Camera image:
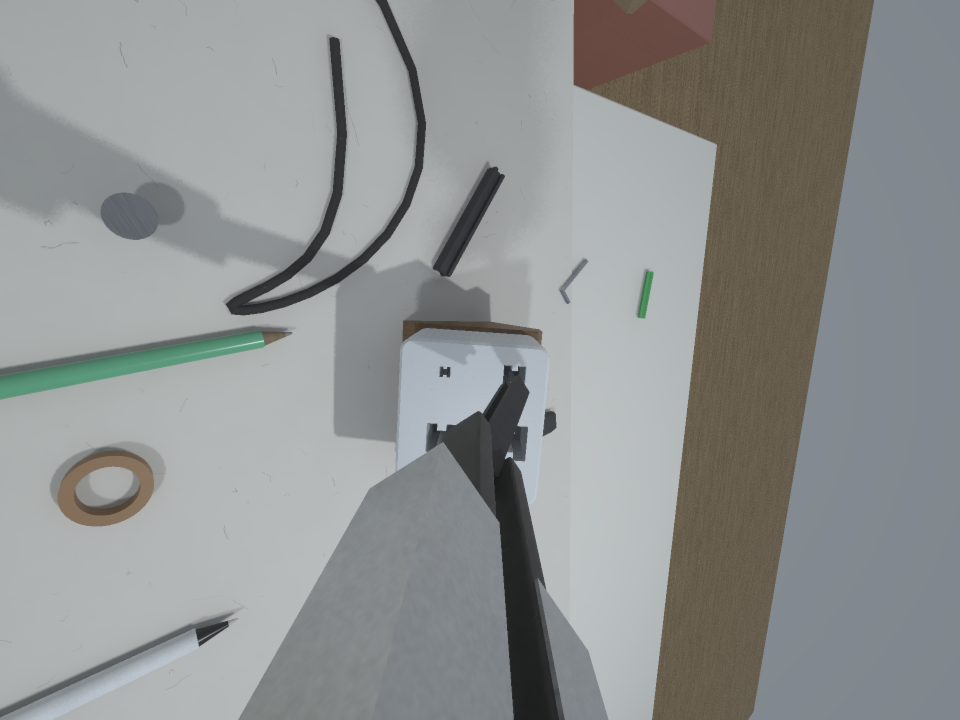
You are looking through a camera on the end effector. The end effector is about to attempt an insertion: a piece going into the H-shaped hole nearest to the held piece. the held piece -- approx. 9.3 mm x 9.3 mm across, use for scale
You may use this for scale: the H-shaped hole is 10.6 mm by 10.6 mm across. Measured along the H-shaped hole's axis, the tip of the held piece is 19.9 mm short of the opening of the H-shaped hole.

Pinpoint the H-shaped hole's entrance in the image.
x=514, y=376
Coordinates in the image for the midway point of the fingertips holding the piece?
x=482, y=452
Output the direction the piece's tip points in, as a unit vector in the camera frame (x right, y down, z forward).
[0.21, -0.21, 0.96]
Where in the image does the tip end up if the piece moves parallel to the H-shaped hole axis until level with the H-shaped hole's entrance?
x=512, y=378
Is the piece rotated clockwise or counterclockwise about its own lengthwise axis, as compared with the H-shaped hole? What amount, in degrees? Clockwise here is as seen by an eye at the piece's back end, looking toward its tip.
Counterclockwise, 37.2°
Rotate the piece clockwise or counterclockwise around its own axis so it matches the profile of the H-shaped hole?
Clockwise
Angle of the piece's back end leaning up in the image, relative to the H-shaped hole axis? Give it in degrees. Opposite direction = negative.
-3.3
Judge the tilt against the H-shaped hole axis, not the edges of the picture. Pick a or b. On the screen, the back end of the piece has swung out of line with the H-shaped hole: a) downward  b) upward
a
